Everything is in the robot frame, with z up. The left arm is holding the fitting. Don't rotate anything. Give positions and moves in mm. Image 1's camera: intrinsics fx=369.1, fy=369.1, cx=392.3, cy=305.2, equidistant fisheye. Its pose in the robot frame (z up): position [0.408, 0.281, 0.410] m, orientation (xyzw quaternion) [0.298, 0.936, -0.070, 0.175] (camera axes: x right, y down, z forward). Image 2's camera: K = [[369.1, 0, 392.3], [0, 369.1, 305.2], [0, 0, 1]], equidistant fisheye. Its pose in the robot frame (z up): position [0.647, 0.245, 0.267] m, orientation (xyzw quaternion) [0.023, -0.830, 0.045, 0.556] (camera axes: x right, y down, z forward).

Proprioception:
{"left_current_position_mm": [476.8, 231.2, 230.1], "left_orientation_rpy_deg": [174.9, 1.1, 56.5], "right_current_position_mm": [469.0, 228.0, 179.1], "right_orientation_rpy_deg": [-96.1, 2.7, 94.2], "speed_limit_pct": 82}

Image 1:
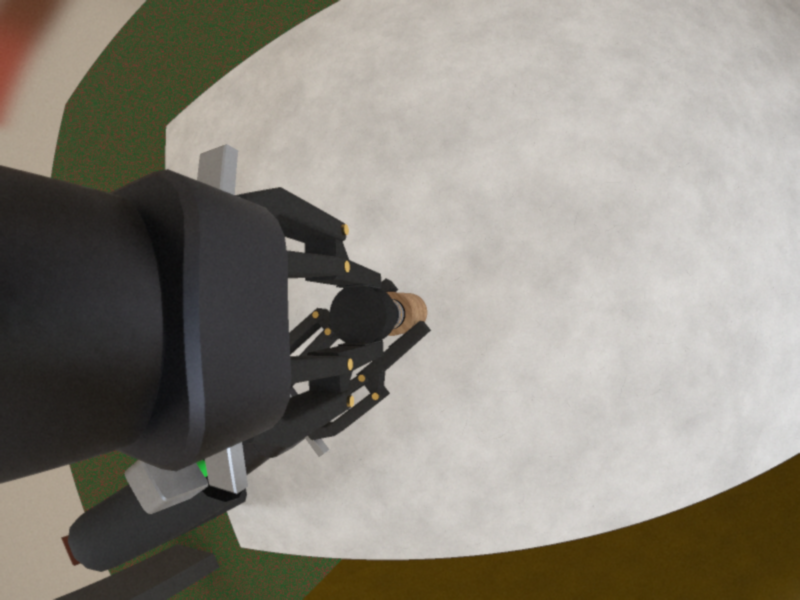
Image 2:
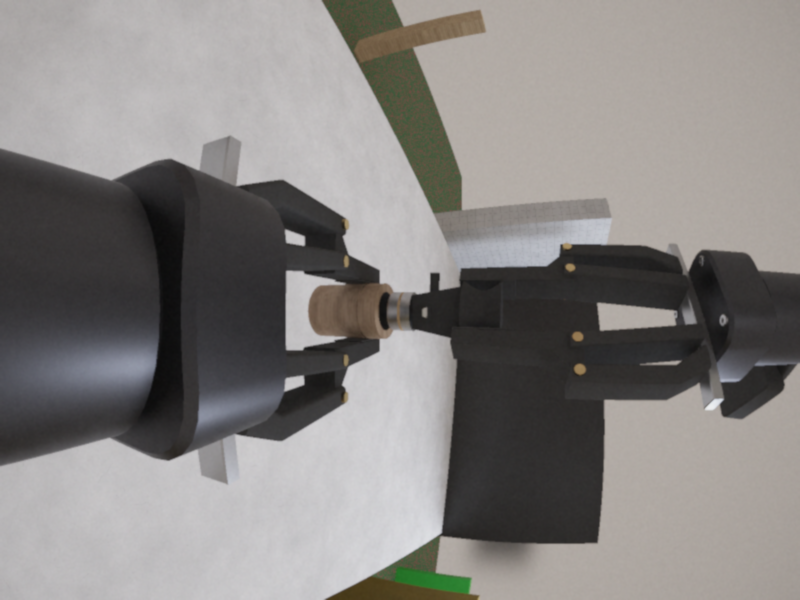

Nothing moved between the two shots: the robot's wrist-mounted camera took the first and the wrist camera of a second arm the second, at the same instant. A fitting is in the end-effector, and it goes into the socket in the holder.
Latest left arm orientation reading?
[174.9, 1.1, 56.5]
